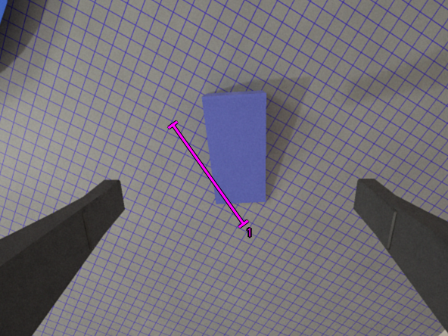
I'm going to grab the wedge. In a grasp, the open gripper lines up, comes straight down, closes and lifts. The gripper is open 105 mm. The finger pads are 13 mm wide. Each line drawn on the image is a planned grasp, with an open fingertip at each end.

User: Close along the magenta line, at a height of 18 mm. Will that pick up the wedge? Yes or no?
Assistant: No
